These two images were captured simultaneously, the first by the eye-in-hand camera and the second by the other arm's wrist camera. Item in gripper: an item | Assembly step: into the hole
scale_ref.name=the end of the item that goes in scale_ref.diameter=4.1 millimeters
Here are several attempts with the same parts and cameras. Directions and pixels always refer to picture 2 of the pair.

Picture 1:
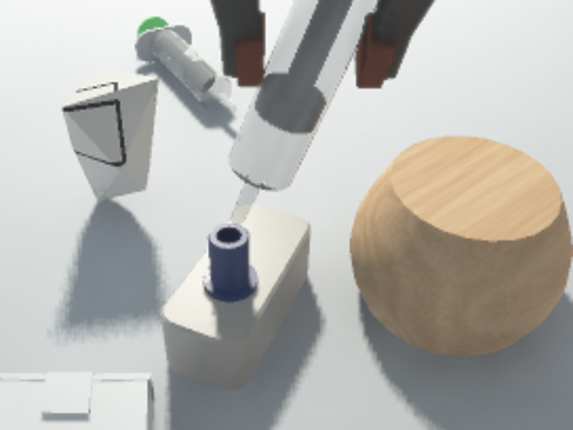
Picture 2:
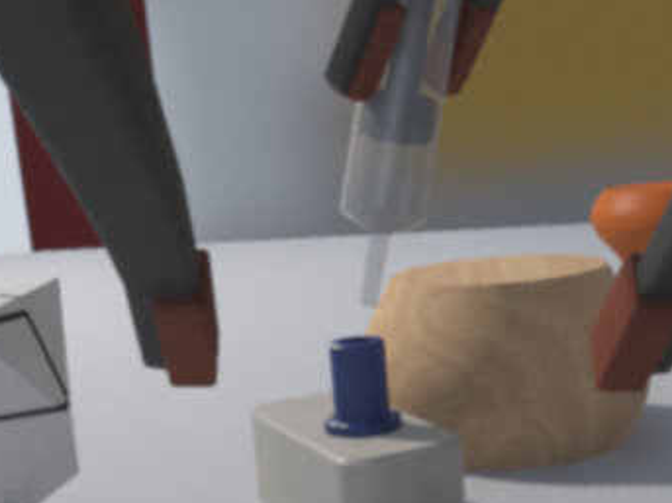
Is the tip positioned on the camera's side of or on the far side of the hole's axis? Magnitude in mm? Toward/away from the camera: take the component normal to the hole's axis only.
far side, 0.4 mm
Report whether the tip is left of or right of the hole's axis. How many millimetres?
right, 2.5 mm
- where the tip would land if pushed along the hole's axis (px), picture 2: [370, 338]

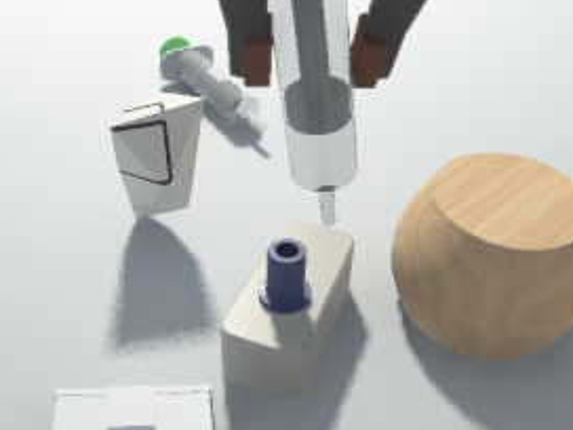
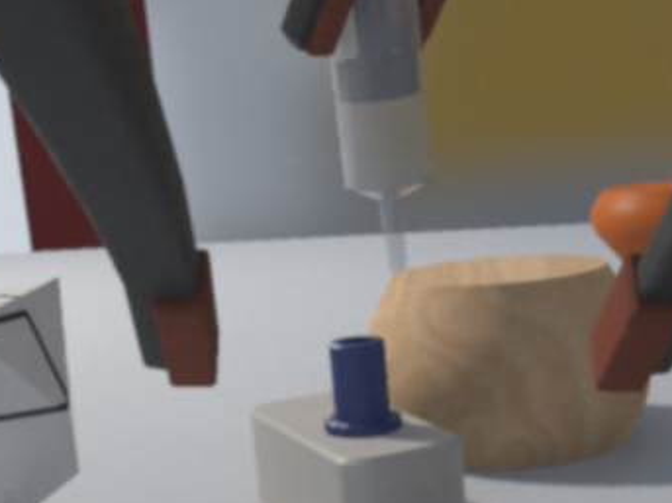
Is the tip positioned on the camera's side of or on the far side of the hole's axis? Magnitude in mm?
far side, 5.3 mm
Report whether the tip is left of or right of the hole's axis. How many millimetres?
right, 8.4 mm
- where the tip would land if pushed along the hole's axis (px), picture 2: [402, 331]

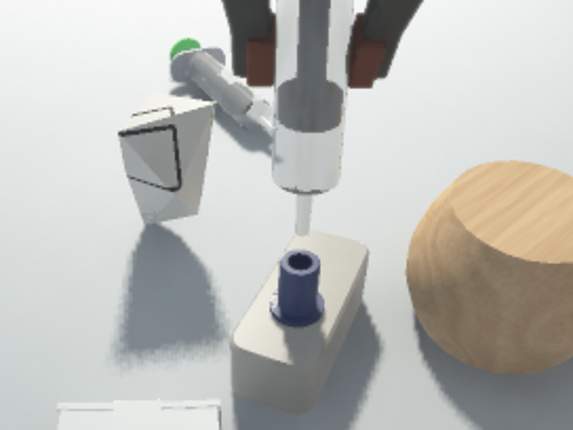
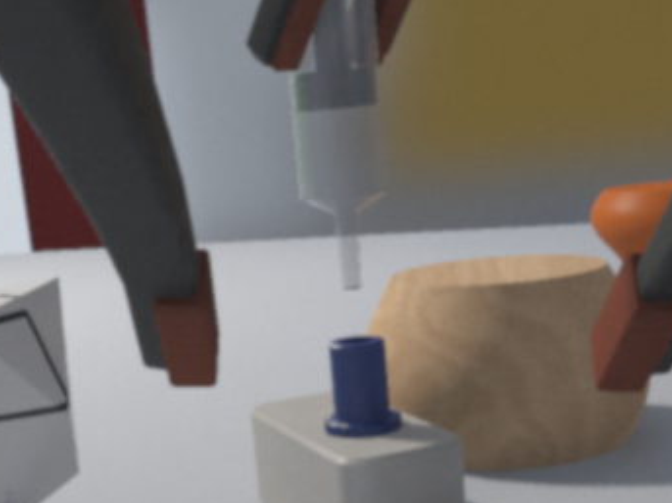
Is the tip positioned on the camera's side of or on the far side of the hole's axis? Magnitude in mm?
0.0 mm
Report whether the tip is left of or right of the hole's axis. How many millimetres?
0.0 mm
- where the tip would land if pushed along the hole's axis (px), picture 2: [356, 340]
